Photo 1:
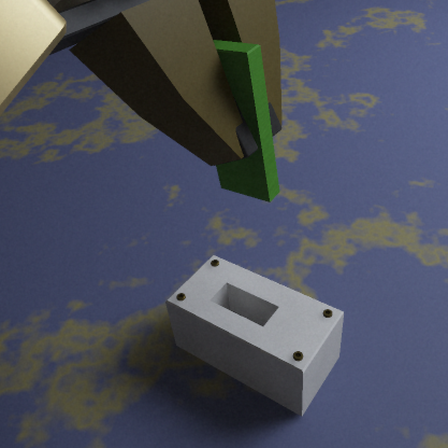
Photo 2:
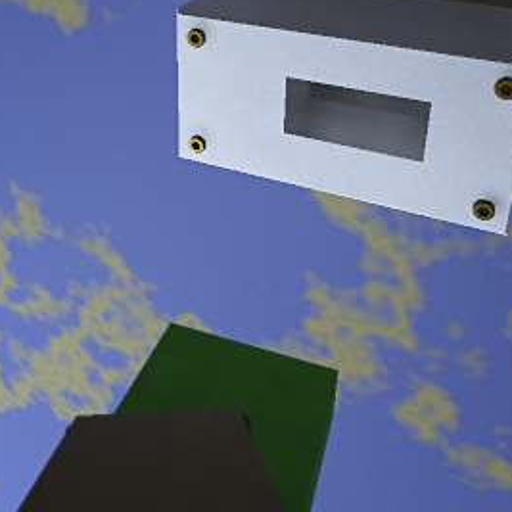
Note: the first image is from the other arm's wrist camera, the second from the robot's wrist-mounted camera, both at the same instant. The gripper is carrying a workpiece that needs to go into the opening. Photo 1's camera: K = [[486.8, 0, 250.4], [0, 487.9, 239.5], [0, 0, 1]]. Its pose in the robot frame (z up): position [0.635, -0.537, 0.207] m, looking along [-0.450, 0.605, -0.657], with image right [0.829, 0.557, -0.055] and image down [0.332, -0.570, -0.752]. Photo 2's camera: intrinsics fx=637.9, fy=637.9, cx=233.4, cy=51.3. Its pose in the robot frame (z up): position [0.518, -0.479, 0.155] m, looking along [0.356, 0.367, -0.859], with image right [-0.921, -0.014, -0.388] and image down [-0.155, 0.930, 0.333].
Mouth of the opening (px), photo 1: (244, 303)
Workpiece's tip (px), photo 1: (250, 190)
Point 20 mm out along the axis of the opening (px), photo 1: (241, 273)
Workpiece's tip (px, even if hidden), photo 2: (250, 364)
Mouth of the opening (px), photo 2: (353, 118)
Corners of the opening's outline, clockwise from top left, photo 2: (286, 76), (431, 102), (423, 162), (283, 132)
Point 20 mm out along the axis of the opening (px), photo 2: (328, 164)
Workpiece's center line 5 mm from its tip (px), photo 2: (239, 391)
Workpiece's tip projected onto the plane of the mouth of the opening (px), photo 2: (348, 162)
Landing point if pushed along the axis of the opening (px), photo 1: (256, 289)

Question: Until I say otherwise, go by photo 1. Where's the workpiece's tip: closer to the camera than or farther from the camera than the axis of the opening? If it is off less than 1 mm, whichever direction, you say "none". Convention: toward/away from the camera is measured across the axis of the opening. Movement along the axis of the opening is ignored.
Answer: Farther

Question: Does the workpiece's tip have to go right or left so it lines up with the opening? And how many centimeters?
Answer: Left, 0.66 cm

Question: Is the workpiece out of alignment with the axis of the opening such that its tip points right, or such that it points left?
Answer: Right

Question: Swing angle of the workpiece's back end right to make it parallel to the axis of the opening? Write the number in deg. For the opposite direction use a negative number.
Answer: 5.3

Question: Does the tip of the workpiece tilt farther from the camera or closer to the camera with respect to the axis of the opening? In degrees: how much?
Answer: Farther, 0.7 deg
